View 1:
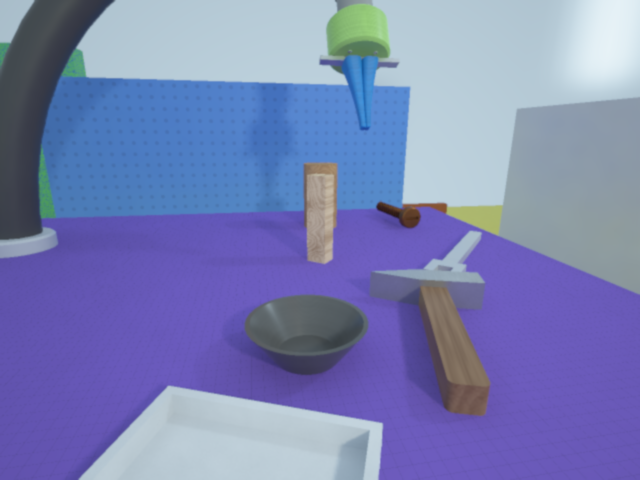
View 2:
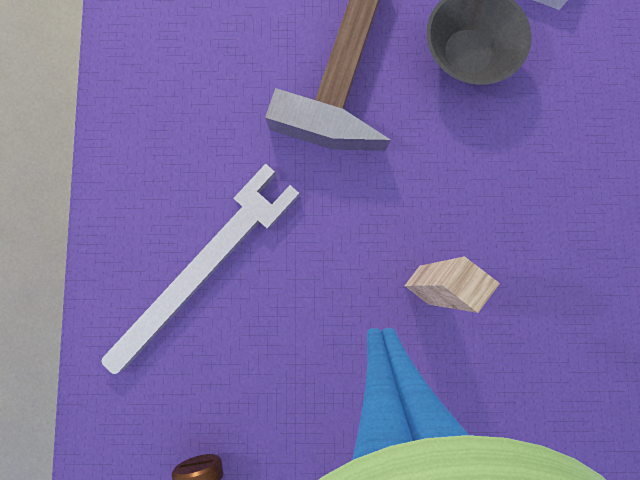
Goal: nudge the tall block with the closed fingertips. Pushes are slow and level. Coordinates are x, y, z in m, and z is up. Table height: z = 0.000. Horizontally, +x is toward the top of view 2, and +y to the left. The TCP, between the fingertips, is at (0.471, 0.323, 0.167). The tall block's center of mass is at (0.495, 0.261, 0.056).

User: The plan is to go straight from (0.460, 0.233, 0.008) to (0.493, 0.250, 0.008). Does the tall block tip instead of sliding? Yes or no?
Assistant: No
